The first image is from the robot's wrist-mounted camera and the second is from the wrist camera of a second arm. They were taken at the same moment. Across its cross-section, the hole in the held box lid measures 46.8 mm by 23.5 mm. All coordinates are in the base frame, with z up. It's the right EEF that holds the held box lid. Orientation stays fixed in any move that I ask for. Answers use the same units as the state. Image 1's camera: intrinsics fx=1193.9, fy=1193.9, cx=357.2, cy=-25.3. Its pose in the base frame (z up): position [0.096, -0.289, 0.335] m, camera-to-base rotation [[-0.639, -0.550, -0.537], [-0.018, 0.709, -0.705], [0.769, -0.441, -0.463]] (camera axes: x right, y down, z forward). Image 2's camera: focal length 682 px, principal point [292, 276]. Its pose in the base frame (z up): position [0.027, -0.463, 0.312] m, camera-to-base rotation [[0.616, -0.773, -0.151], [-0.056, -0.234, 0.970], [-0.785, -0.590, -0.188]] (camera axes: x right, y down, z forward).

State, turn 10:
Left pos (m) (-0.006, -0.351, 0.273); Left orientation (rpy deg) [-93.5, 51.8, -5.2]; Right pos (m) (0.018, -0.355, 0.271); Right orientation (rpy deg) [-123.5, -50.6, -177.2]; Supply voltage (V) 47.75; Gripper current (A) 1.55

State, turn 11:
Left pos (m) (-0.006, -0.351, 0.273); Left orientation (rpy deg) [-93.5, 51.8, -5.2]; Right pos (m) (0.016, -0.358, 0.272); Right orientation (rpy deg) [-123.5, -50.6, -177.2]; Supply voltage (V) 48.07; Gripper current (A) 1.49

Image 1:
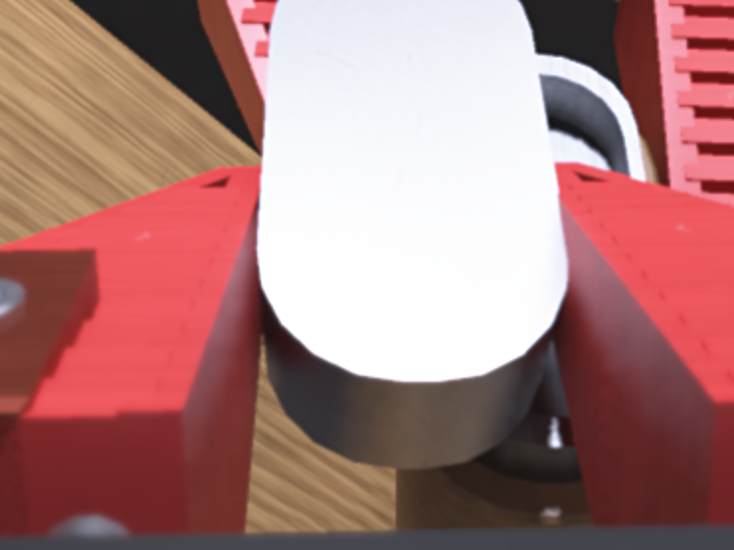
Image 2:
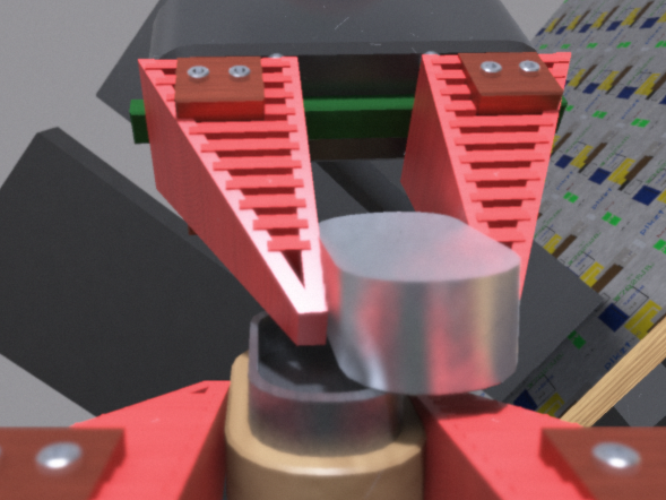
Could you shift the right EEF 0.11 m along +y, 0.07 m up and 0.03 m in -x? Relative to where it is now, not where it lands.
(-0.030, 0.110, 0.070)
